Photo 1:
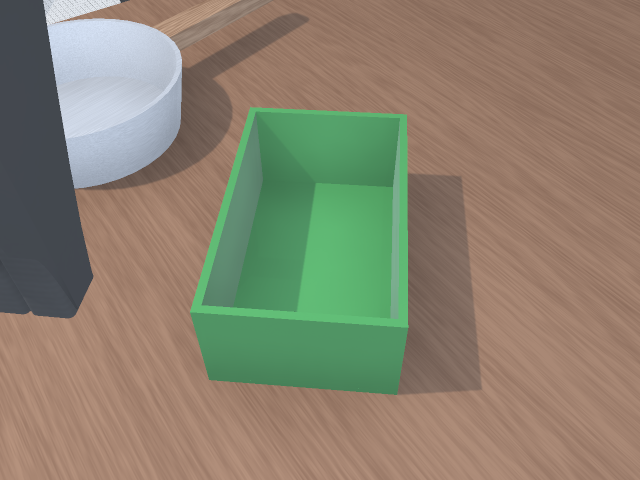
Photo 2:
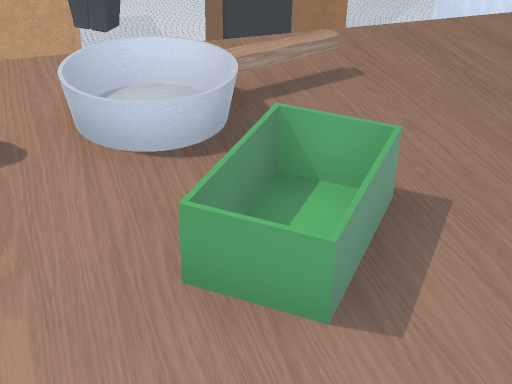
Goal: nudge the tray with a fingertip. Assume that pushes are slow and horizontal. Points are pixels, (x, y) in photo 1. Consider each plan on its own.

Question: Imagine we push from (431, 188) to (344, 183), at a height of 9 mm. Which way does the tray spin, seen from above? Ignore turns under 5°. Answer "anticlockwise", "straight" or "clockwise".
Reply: anticlockwise

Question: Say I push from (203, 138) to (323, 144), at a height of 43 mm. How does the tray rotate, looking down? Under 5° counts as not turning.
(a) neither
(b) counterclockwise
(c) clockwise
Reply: c

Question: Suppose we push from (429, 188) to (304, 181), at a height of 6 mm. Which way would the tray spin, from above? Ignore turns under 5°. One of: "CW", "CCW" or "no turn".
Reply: CCW

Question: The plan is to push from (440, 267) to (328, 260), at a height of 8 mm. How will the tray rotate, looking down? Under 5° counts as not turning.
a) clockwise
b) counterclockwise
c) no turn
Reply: c

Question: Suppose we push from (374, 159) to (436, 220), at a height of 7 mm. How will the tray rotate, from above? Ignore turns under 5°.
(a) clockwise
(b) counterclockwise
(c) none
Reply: a

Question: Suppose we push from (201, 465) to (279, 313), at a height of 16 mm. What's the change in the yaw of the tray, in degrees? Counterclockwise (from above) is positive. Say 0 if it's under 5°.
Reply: 0

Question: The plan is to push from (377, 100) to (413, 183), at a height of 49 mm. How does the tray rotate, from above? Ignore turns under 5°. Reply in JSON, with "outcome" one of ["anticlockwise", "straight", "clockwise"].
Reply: {"outcome": "clockwise"}

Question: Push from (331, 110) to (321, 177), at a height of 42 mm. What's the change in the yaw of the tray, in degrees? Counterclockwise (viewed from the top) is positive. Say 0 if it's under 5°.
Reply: 0

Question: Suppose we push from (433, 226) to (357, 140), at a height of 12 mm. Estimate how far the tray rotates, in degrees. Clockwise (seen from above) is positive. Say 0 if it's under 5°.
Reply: -17

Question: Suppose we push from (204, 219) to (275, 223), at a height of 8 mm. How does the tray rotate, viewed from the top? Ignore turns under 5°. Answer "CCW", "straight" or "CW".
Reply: CW

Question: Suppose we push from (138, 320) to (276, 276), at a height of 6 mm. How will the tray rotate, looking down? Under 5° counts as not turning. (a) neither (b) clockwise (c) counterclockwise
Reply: a

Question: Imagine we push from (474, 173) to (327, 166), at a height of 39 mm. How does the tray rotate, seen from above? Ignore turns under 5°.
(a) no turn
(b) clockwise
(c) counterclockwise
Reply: c

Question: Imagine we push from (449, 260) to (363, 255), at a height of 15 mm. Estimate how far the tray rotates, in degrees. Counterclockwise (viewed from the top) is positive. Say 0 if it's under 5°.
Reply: 0

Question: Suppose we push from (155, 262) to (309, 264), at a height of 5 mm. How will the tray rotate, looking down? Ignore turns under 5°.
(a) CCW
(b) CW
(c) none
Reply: c
